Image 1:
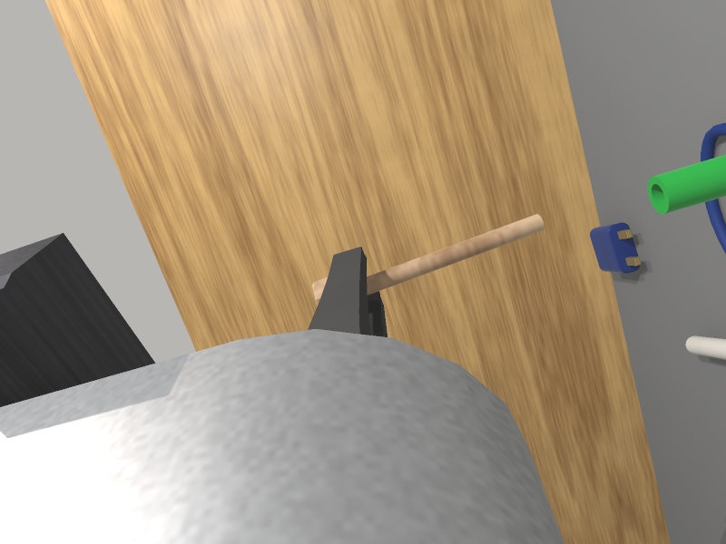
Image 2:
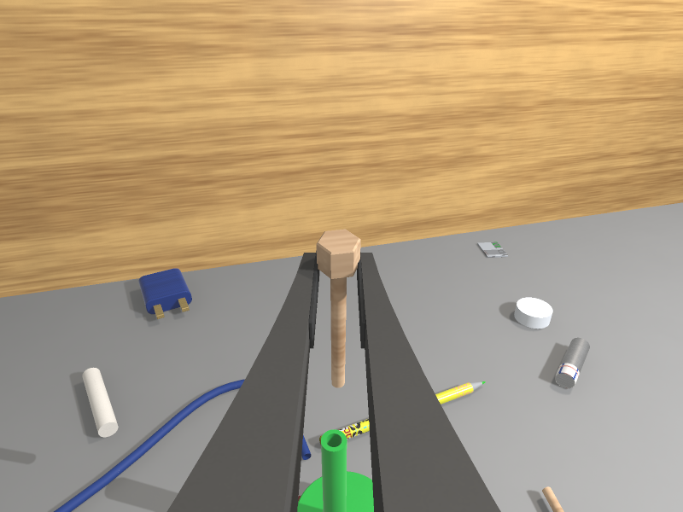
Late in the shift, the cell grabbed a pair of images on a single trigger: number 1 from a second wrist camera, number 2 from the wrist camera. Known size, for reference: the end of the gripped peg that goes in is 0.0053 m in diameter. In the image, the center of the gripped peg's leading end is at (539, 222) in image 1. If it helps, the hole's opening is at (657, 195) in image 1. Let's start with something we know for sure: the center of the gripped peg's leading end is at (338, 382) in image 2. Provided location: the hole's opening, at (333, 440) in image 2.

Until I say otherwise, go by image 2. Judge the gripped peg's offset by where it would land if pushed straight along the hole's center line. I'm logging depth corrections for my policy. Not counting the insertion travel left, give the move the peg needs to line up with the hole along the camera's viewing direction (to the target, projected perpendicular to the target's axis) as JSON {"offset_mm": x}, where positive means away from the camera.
{"offset_mm": -1.3}
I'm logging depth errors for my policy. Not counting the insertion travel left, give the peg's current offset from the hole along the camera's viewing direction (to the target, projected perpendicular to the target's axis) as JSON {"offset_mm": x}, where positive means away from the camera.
{"offset_mm": 1.3}
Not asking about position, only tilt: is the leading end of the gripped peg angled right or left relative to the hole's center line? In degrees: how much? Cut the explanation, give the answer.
0°
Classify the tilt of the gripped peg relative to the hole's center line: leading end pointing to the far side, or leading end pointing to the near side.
far side
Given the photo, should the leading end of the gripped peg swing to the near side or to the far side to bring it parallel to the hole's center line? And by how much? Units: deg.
8° to the near side
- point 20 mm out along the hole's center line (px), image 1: (588, 216)
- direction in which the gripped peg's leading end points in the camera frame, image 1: [0.94, -0.35, -0.02]
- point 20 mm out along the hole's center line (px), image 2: (333, 408)
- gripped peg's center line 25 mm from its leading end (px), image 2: (338, 340)
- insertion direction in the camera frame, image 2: [0.00, 0.87, 0.50]
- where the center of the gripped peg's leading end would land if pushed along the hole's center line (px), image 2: (338, 437)
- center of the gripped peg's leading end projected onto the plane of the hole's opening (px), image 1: (655, 187)
